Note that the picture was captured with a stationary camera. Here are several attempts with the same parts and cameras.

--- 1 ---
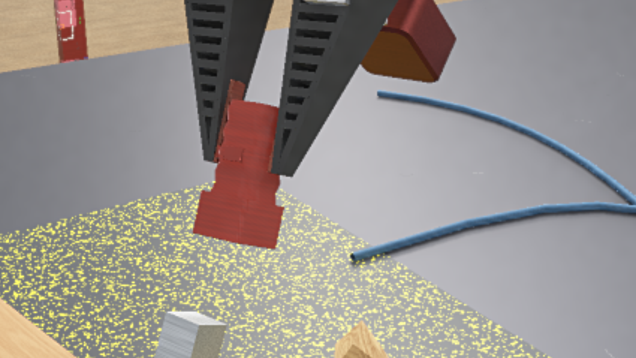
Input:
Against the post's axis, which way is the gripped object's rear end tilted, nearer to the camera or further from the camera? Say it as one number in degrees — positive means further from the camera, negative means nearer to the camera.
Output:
5
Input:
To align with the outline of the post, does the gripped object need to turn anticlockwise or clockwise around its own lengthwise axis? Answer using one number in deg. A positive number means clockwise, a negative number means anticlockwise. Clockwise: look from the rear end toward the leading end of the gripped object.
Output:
-3

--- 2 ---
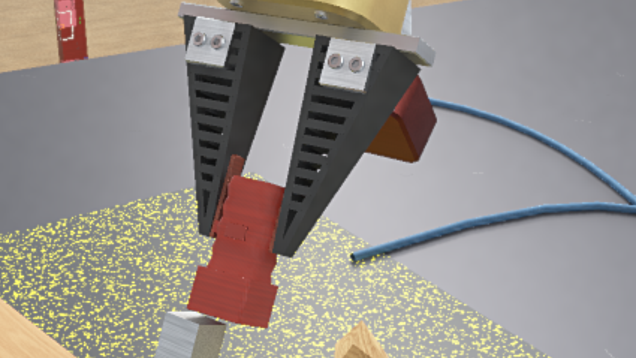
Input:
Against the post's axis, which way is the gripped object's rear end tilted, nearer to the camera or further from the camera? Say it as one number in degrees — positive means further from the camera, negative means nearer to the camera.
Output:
8
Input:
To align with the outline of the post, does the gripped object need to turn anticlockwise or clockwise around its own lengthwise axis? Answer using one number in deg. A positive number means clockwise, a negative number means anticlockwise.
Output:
7

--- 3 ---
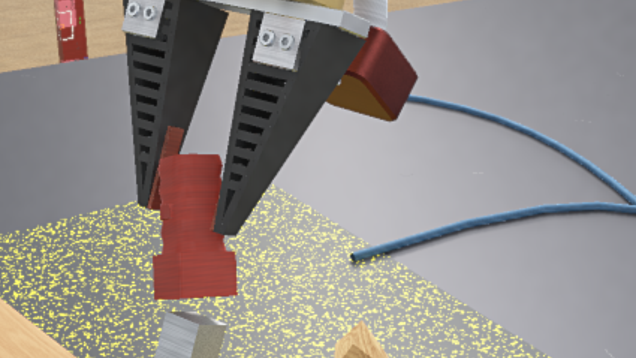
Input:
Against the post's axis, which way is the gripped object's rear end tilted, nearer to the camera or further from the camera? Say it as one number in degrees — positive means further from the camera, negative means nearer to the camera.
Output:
9
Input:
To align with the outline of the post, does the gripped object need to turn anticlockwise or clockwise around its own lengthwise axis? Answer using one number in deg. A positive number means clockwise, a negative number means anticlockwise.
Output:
-23
